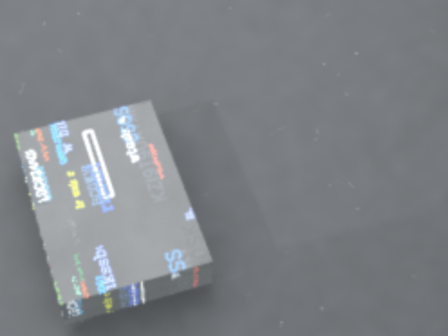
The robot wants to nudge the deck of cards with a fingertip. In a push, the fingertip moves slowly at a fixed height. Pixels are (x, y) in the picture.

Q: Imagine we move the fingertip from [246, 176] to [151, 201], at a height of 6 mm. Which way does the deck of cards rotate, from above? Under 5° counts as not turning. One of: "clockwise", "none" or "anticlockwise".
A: none
